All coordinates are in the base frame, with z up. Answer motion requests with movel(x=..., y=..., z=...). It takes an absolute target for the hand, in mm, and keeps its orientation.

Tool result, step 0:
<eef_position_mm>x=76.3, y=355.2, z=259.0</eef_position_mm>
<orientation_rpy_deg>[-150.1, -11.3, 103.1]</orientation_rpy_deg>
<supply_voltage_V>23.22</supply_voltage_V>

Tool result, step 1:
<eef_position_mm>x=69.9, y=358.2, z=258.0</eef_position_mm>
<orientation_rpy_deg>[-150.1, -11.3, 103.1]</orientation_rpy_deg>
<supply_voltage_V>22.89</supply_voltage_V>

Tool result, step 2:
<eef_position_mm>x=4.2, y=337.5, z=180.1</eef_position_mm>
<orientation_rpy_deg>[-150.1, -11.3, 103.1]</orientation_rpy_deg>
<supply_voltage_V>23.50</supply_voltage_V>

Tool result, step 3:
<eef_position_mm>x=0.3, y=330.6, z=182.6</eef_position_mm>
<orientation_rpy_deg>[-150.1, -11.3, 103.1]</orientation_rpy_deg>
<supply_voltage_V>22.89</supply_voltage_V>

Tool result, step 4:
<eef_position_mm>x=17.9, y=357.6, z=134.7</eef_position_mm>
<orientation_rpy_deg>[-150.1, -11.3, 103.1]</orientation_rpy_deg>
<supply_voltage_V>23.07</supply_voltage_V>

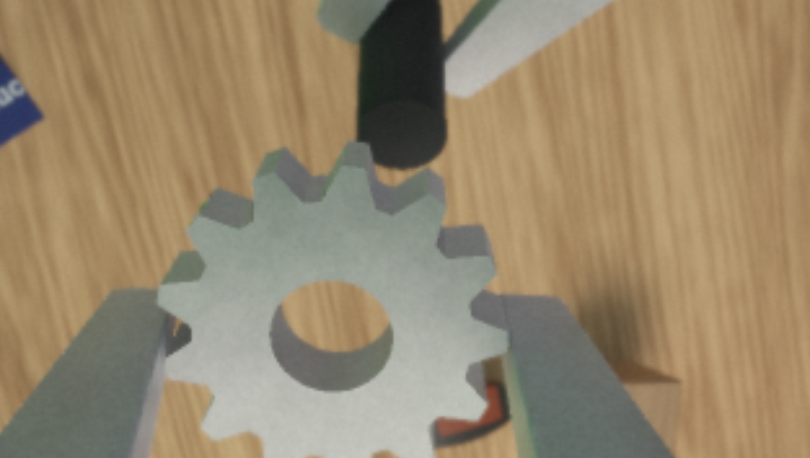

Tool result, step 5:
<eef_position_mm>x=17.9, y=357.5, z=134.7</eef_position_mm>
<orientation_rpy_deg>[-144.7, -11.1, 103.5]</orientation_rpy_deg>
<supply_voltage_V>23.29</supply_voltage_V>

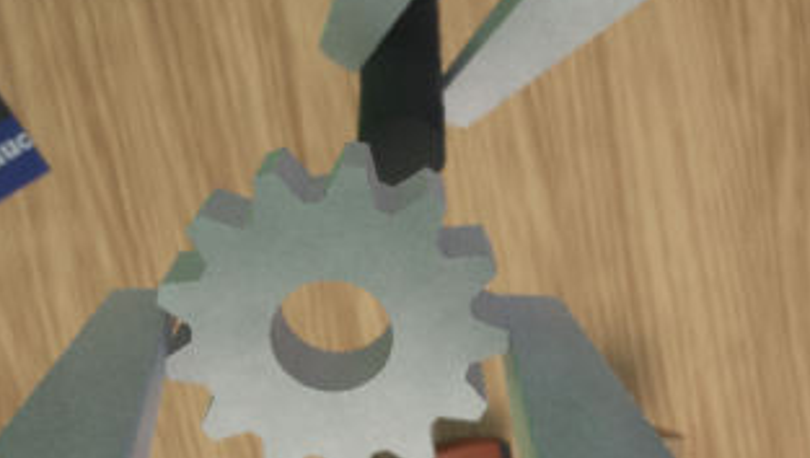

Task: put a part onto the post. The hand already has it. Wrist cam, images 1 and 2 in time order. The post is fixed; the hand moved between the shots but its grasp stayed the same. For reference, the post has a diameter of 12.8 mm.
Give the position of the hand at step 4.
x=17.9, y=357.6, z=134.7
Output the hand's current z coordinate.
134.7
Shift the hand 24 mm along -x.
movel(x=-6.1, y=357.5, z=134.7)
